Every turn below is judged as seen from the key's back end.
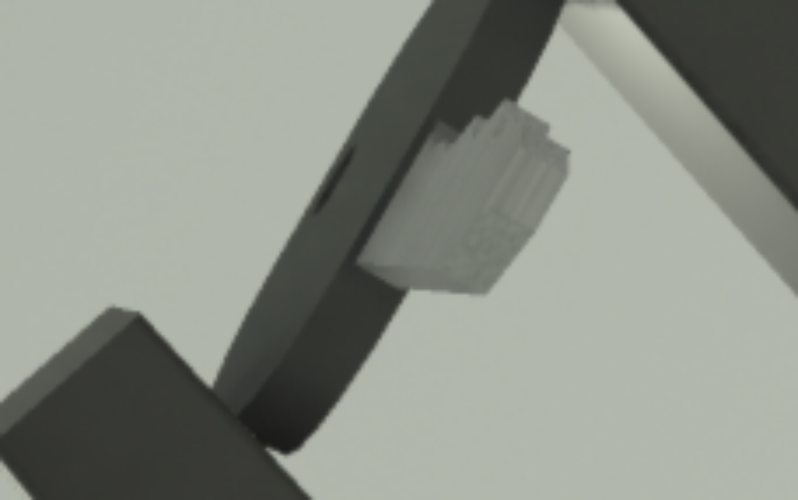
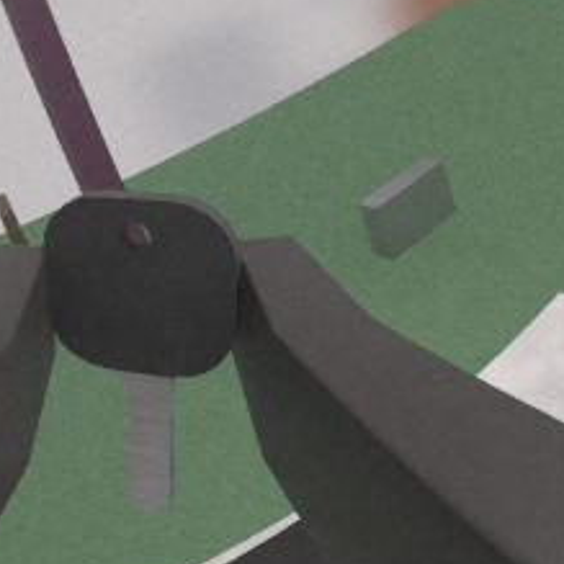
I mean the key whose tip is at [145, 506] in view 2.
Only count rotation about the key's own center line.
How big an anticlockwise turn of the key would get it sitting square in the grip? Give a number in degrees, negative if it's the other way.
18
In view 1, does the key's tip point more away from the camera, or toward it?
Toward
